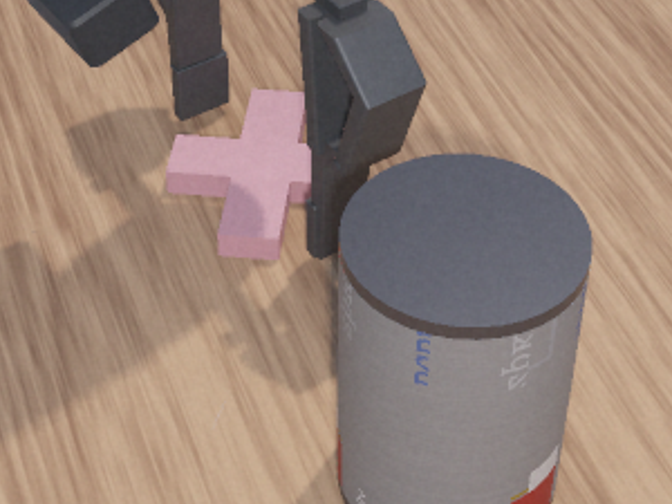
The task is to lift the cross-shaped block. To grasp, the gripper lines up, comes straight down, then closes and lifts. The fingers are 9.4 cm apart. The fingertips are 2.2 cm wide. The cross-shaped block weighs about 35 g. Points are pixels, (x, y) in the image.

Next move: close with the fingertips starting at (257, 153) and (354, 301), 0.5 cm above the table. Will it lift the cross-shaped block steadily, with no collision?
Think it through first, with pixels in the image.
Way in: a finger hits the cross-shaped block at (282, 132).
Answer: No.
